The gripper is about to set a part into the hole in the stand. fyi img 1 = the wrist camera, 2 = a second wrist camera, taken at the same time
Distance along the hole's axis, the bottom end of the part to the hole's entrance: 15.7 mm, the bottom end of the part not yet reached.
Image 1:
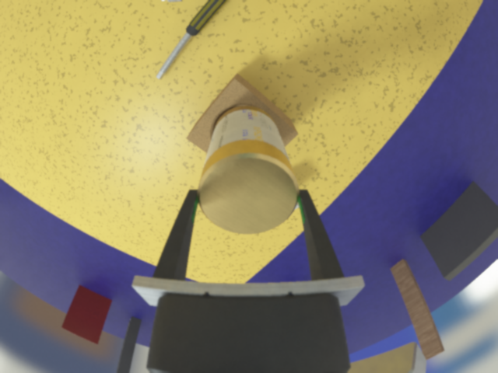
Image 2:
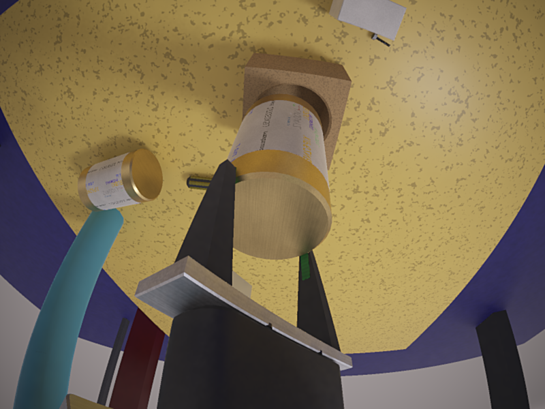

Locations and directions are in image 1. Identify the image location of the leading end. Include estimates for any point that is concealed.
(245, 135)
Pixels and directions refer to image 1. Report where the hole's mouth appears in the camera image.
(242, 134)
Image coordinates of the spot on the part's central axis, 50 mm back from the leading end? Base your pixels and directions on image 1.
(246, 159)
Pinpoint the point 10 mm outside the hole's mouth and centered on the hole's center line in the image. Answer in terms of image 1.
(242, 138)
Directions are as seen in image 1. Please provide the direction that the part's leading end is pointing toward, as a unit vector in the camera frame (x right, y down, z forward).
[-0.03, -0.57, 0.82]
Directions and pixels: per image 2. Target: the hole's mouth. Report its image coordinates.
(290, 121)
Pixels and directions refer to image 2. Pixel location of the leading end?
(282, 130)
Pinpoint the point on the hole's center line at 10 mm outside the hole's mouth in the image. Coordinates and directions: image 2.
(290, 127)
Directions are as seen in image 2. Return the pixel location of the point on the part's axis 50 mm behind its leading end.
(277, 164)
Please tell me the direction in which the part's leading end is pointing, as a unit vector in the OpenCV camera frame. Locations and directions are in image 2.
[0.09, -0.68, 0.73]
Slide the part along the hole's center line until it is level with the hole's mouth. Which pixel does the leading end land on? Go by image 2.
(282, 121)
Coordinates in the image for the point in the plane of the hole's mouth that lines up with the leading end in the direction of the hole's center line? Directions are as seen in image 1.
(246, 130)
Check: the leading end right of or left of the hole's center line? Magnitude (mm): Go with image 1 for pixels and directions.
Right, 3.5 mm
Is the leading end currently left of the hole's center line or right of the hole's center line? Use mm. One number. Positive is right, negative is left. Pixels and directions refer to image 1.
3.5
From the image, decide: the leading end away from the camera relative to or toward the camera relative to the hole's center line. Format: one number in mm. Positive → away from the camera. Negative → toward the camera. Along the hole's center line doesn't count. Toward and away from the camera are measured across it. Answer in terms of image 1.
-5.5
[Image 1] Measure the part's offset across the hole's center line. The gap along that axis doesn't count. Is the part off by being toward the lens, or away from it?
Toward the lens, 5.5 mm.
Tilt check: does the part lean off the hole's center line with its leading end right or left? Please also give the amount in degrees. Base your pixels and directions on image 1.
Left, 1°
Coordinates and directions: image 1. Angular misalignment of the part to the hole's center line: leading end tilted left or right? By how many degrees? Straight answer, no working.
Left, 1°
